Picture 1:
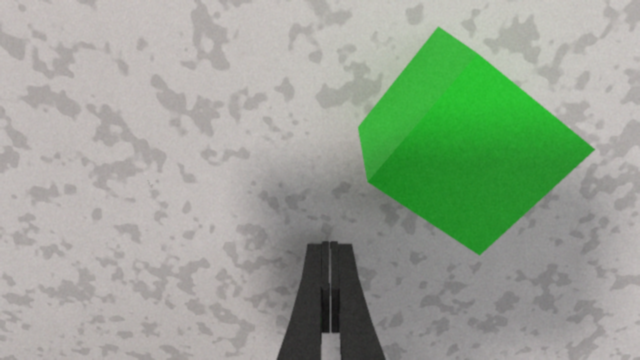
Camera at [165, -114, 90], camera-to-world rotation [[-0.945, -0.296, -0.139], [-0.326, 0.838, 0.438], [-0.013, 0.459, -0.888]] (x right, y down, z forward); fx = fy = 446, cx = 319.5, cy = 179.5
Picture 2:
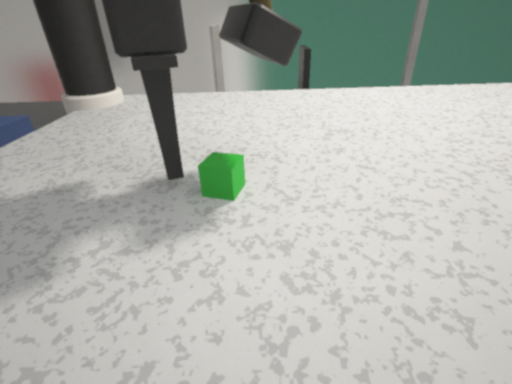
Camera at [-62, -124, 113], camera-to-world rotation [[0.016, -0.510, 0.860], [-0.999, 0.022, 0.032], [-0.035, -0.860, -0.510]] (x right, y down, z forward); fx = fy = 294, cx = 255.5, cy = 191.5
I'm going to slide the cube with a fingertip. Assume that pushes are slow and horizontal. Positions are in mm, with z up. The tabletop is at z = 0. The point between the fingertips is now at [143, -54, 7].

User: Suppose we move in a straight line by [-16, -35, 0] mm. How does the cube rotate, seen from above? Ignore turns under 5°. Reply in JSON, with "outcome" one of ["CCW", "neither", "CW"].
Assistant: {"outcome": "CCW"}

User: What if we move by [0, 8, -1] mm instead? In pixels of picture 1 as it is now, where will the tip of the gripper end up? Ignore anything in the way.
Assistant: [319, 284]
